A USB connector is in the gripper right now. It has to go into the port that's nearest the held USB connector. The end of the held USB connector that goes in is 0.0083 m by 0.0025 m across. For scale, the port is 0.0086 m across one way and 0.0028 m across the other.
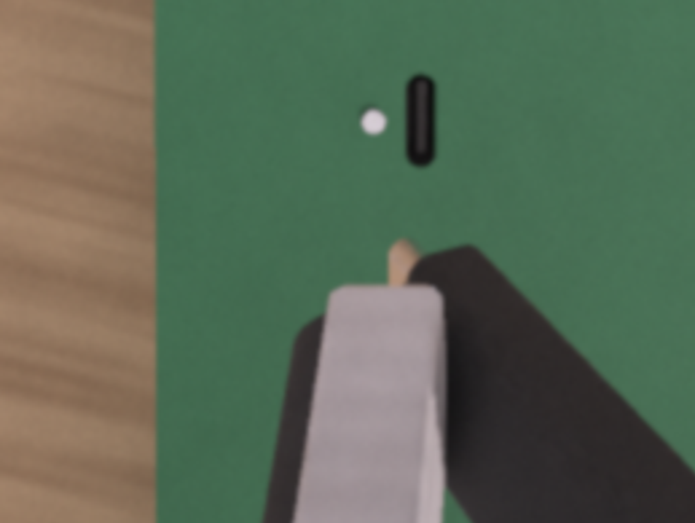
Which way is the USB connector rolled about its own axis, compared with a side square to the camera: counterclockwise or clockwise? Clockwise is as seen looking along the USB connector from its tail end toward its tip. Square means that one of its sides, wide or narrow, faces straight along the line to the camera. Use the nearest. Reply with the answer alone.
Clockwise
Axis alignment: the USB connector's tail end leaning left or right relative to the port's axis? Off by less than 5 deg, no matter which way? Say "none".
Right
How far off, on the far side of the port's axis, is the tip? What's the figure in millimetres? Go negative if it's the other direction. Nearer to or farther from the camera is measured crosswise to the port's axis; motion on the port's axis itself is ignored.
0.8
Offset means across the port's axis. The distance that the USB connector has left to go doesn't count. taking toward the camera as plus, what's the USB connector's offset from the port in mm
-0.8 mm
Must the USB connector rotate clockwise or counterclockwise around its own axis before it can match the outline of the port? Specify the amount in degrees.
0 deg
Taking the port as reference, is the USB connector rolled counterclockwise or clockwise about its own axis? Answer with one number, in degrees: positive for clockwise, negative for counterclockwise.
0
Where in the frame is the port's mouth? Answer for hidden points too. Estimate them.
(420, 120)
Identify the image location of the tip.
(403, 292)
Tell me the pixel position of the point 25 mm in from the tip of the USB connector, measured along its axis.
(566, 488)
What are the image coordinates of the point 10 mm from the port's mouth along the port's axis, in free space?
(409, 167)
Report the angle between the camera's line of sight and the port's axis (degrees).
23 deg
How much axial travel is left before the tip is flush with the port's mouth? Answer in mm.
28.5 mm
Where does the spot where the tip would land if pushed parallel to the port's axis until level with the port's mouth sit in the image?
(438, 133)
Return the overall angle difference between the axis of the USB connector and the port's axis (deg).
29 deg
